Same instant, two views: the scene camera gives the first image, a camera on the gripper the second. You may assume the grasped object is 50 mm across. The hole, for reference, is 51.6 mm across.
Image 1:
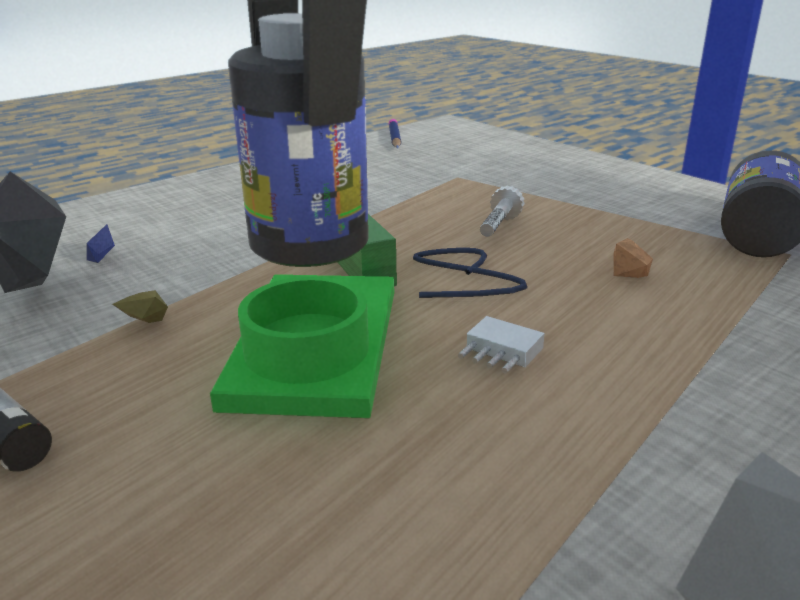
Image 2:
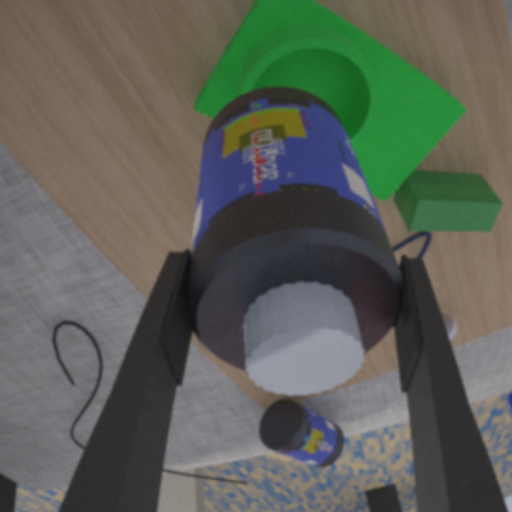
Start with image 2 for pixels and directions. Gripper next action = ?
Move the grasped object 1.8 cm right and 0.6 cm to the far side. Then guide it straight in.
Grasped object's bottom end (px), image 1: (309, 242)
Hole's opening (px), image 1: (302, 304)
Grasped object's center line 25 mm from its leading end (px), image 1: (305, 186)
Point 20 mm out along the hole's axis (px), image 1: (299, 266)
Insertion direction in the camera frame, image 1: [0.02, 0.88, 0.47]
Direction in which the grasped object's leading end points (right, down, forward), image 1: [0.00, 0.87, 0.50]
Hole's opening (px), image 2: (311, 105)
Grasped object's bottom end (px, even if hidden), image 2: (275, 150)
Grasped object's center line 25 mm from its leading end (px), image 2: (280, 189)
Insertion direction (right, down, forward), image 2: [-0.17, -0.75, 0.64]
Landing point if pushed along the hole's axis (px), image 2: (266, 105)
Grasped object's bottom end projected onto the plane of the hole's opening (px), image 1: (316, 322)
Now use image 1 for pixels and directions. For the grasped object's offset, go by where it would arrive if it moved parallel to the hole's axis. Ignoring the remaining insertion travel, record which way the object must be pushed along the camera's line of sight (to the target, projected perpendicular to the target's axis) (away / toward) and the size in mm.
Away, 18 mm
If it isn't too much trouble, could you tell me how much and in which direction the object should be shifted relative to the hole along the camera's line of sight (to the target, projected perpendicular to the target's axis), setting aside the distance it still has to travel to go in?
18 mm away from the camera
